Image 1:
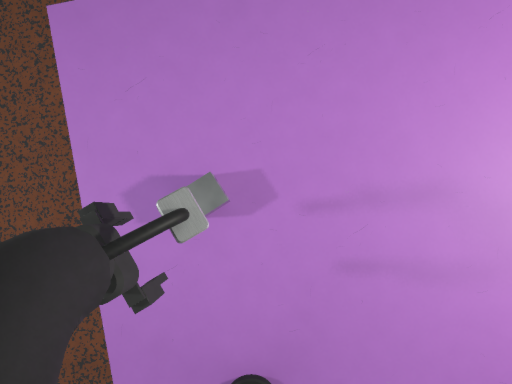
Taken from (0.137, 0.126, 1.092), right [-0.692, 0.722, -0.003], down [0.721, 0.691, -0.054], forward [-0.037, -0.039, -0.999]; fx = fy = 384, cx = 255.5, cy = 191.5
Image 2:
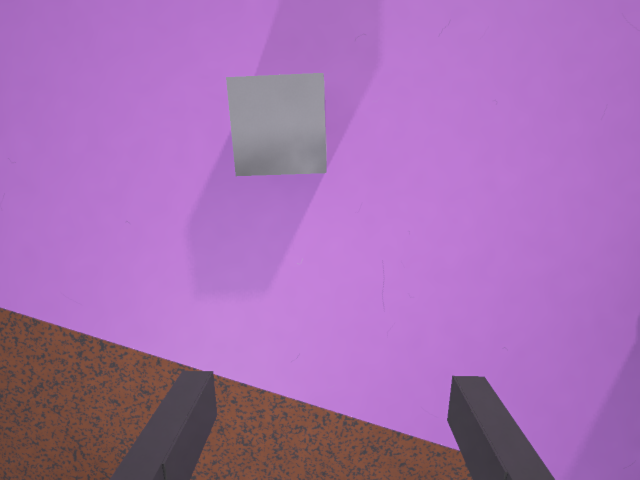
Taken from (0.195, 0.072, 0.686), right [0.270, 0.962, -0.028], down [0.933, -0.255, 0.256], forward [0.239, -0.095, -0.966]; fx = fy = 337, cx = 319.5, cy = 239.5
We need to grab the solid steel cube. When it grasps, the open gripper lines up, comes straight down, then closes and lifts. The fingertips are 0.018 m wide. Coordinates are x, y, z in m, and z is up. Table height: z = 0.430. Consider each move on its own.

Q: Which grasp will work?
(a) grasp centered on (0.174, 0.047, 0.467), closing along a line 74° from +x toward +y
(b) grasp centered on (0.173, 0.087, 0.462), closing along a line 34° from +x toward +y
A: (a)
